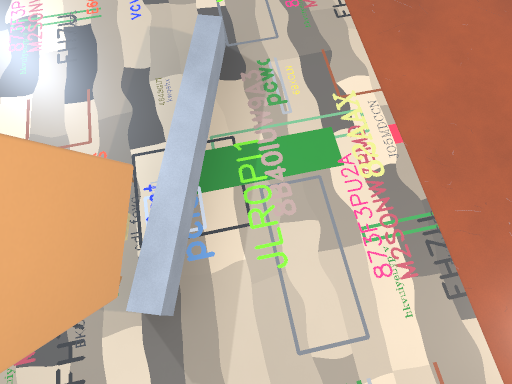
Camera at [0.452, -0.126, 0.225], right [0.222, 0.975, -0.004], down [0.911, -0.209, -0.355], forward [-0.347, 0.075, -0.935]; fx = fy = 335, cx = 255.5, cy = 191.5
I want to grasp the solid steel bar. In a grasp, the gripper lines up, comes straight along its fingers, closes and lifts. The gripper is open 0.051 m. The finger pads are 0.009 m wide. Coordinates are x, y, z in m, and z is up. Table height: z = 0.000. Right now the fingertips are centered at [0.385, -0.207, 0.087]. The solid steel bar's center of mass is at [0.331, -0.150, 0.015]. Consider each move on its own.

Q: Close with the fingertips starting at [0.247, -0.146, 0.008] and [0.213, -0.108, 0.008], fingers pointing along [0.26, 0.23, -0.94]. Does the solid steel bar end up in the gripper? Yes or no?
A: No

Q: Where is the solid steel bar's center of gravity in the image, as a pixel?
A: [186, 148]

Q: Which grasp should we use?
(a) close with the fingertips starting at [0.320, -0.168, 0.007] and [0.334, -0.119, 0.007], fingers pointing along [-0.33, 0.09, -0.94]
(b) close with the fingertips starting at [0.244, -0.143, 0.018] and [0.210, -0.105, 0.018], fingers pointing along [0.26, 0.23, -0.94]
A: (a)

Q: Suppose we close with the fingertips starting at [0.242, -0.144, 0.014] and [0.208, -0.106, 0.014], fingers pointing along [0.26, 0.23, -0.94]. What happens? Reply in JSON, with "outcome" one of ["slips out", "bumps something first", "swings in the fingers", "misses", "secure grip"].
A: {"outcome": "slips out"}

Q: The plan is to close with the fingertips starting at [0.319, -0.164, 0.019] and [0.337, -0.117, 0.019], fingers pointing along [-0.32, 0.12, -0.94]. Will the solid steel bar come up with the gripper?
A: Yes.

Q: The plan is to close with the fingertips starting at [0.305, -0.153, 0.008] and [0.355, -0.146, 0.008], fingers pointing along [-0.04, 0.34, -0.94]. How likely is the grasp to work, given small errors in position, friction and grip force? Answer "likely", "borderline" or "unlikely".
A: unlikely

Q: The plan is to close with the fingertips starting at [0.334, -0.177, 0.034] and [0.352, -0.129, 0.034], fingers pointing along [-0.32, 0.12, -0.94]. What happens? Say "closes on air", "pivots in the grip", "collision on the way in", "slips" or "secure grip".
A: closes on air

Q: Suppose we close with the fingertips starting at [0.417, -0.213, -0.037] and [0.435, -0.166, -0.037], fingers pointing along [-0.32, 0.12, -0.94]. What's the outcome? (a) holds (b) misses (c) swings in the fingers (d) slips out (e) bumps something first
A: e

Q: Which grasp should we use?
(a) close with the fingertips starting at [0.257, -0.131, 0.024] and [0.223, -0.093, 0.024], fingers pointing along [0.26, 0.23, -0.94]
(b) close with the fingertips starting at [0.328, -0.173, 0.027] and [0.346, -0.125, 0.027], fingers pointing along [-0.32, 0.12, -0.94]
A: (b)

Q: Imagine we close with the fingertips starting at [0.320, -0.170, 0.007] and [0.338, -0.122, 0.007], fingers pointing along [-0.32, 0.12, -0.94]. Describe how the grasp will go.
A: It's held firmly, and lifts cleanly.
